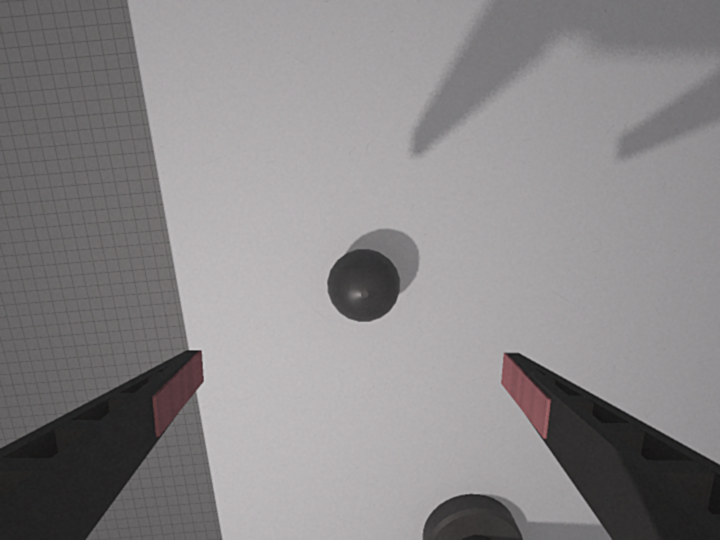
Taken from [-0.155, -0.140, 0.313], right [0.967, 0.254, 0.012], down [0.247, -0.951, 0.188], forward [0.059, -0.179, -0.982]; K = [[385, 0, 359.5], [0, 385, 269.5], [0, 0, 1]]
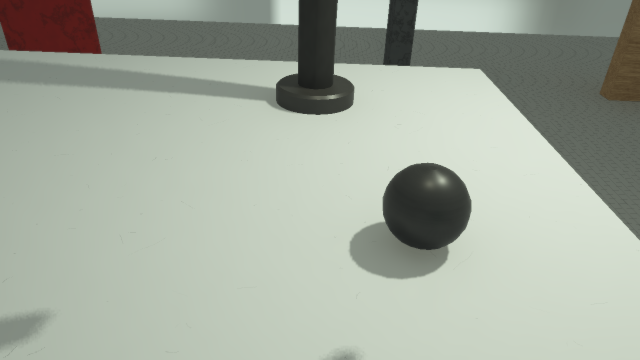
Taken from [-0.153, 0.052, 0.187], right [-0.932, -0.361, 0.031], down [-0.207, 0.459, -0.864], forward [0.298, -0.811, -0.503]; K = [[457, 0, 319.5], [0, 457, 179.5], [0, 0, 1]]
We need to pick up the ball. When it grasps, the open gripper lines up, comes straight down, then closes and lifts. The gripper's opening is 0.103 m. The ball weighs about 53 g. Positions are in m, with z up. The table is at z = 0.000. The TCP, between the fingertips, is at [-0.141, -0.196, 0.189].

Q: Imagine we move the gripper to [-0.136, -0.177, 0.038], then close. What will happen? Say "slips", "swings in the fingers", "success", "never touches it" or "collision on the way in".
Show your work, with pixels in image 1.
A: Open fingertips: [296, 252] and [439, 254]
Their height above the table: 0.038 m
Way in: clear.
The fingers overlap it by 0.009 m from their tips.
They meet a corner or a slope.
That's too steep for friction to hold.
Answer: slips

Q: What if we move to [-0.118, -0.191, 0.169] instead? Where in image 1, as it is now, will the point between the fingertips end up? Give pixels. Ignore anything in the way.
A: [413, 347]

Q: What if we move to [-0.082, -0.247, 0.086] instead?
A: [423, 390]
